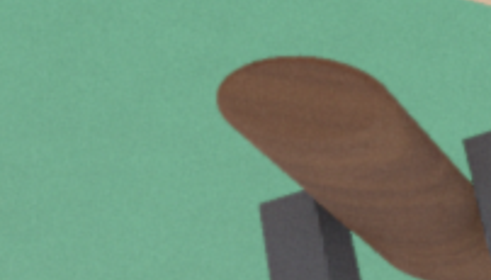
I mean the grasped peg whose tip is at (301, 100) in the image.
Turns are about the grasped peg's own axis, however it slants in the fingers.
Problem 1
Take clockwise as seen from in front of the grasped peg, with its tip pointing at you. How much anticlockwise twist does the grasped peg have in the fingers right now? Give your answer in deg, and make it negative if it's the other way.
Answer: -26
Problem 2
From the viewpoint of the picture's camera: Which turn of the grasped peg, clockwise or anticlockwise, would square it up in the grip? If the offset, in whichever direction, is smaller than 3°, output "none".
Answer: anticlockwise
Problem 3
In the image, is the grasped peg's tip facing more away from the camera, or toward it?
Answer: toward
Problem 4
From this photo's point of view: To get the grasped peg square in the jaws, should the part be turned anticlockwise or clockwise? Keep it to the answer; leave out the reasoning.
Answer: anticlockwise
